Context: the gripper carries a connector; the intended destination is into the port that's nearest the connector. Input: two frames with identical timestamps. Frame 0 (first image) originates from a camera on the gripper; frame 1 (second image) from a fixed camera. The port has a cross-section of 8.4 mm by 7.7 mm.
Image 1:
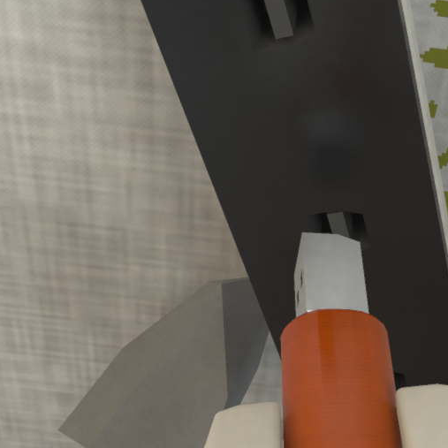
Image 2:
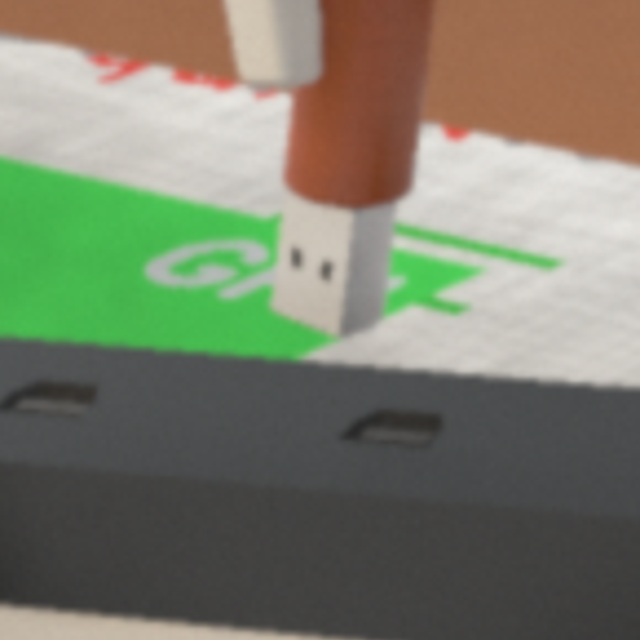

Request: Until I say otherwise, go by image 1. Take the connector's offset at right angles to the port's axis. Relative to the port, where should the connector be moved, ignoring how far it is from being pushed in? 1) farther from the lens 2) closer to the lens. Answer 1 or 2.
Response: 1
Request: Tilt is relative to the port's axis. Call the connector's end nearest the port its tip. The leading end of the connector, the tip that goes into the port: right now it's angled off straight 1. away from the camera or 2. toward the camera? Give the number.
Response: 2
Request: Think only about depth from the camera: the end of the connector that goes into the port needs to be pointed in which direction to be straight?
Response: Away from the camera
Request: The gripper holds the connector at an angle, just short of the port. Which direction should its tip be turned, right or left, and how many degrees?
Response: Right, 6 degrees
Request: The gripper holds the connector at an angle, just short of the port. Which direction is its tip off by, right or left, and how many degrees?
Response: Left, 6 degrees
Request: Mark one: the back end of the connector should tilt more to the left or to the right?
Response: left
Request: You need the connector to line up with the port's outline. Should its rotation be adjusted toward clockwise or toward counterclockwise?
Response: It should be adjusted toward counterclockwise.
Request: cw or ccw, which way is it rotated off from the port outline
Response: cw
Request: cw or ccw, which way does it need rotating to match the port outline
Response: ccw
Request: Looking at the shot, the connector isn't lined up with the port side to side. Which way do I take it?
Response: Right
